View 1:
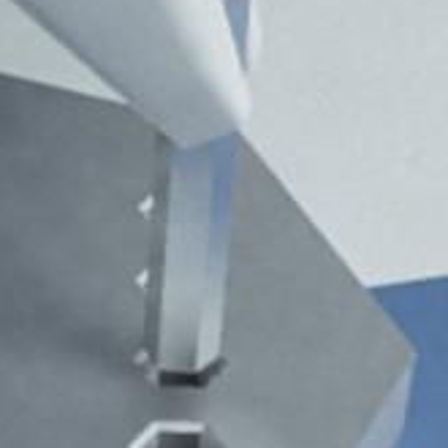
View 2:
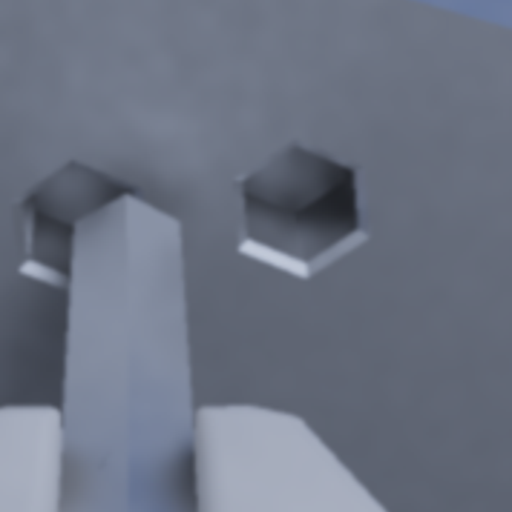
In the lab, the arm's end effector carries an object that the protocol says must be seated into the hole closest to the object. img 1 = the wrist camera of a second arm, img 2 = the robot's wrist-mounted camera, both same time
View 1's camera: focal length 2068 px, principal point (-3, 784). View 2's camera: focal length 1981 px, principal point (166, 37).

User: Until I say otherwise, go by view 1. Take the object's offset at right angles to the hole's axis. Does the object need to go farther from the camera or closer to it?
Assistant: Farther from the camera, by 2.7 mm.

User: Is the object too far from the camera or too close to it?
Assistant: Too close to the camera, by 2.7 mm.

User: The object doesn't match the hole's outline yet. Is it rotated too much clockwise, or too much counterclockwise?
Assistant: It's rotated too much clockwise.
